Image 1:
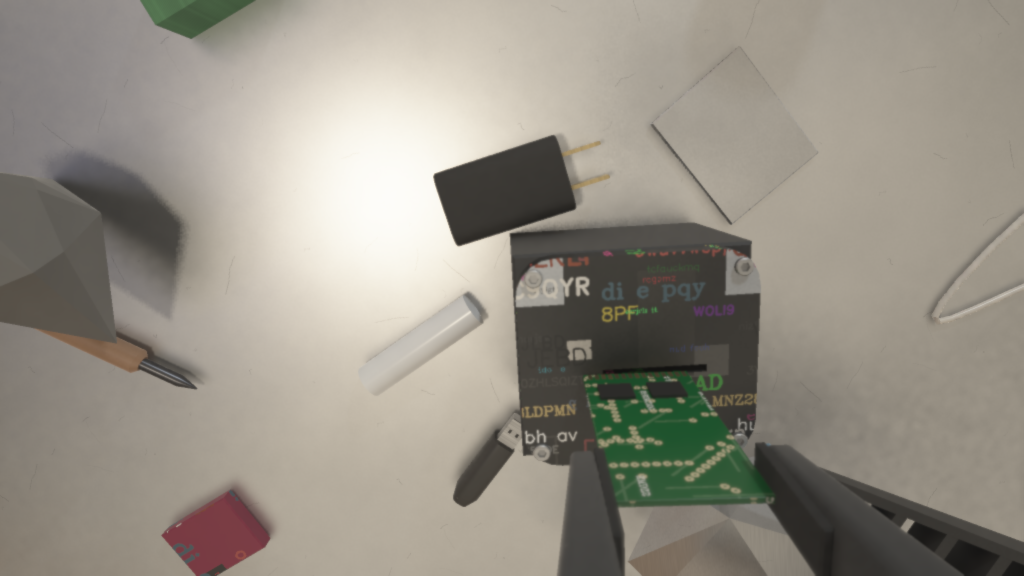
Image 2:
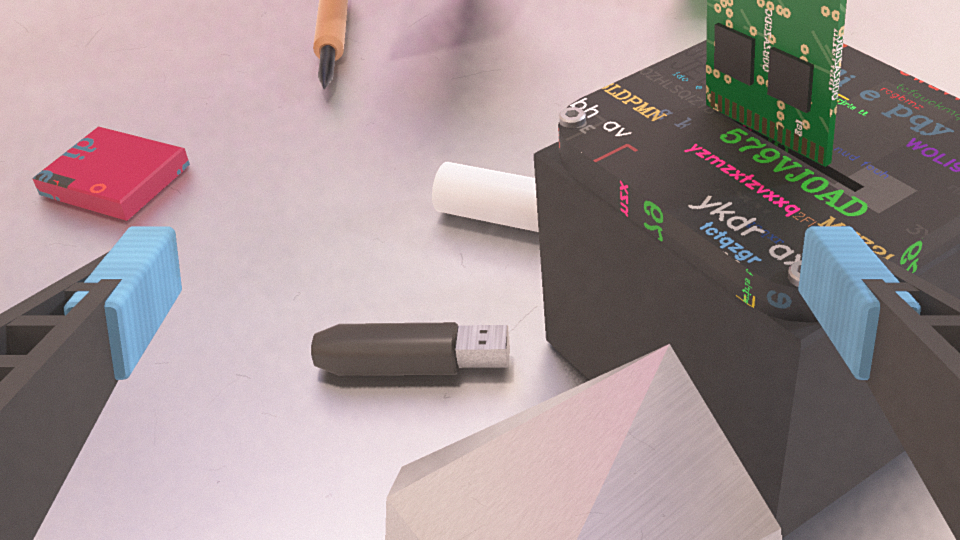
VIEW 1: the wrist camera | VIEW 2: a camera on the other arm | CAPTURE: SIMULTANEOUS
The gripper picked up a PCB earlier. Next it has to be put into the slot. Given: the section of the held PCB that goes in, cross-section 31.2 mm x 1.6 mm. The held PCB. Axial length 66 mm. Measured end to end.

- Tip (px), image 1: [634, 375]
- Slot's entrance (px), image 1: [654, 370]
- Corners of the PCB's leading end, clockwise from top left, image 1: [583, 375], [686, 370], [686, 375], [583, 379]
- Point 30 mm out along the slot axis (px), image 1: [684, 412]
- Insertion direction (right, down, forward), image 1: [-0.01, -0.22, 0.98]
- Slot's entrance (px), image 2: [793, 150]
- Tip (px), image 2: [765, 133]
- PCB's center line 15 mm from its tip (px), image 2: [768, 63]
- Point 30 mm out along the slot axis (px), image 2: [810, 6]
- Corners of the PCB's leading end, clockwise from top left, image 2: [705, 105], [711, 102], [831, 164], [825, 167]
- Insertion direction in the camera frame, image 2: [0.09, 0.75, 0.65]
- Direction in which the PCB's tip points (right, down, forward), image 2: [0.12, 0.78, 0.62]
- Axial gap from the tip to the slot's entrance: 1.0 mm
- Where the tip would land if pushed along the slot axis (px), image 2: [765, 137]
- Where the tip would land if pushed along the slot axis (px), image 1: [633, 374]

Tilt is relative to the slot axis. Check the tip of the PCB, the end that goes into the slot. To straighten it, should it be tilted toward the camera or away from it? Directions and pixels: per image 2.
Away from it

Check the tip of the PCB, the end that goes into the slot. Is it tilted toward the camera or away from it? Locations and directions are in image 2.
Toward the camera

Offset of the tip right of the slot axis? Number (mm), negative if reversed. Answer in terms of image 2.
-5.4

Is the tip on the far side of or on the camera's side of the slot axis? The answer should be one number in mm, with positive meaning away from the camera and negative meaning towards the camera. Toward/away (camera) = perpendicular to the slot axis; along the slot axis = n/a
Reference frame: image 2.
3.6

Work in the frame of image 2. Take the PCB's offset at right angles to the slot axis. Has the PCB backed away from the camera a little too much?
Yes

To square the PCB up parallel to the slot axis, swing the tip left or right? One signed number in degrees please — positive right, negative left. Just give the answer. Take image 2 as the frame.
-2
